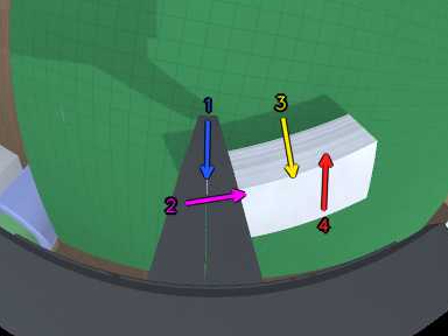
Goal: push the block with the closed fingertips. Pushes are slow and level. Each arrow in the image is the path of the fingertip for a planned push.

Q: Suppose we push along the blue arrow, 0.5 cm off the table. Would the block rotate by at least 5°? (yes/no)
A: yes
